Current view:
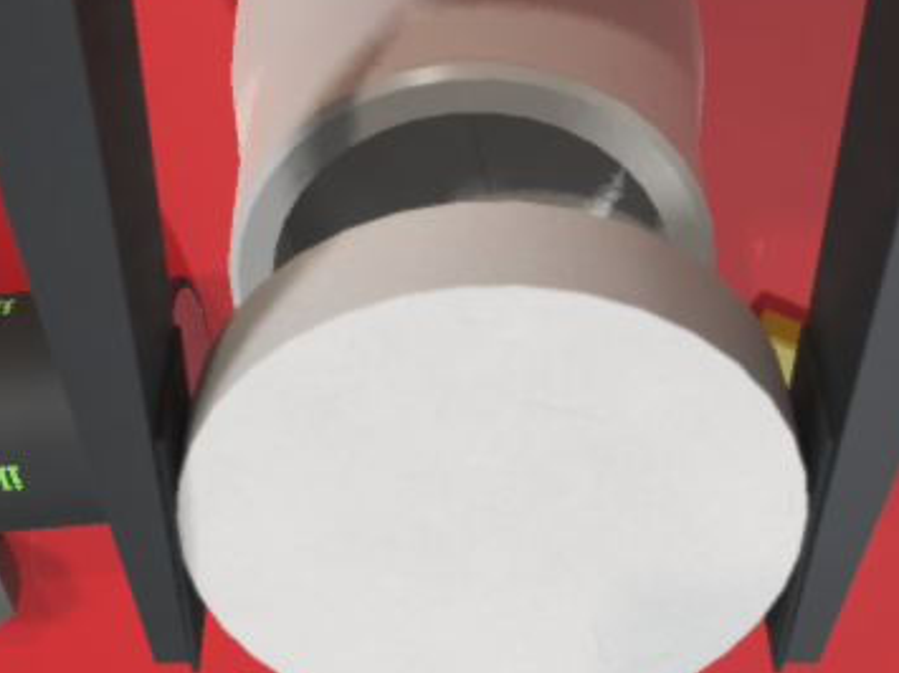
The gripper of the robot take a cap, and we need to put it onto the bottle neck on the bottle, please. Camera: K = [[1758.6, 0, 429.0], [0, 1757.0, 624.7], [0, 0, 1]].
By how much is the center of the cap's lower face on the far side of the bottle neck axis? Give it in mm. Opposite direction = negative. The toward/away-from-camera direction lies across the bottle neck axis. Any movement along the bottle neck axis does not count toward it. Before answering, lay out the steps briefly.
Leading end at (488, 449), bottle neck at (471, 287)
Gap along the axis ≈ 21.4 mm
Pushed straight on, it lands at (484, 305)
Its miss has a component of 19.0 px further from the camera
Scale that way ≈ 7.9 px/mm
Offset = 19.0 / 7.9 = 2.4 mm
=> 2.4
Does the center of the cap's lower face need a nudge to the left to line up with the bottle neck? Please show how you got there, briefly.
Leading end at (488, 449), bottle neck at (471, 287)
Gap along the axis ≈ 21.4 mm
Pushed straight on, it lands at (484, 305)
Its miss has a component of 12.0 px to the right
Scale that way ≈ 9.88 px/mm
Offset = 12.0 / 9.88 = 1.2 mm
=> yes
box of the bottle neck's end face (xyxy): [238, 79, 704, 457]
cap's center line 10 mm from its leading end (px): (490, 525)
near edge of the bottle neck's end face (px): (465, 79)
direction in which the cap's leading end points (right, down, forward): [0.00, -0.75, 0.66]
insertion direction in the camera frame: [0.00, -0.75, 0.66]
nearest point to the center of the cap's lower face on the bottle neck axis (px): (475, 430)
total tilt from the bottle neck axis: 0°
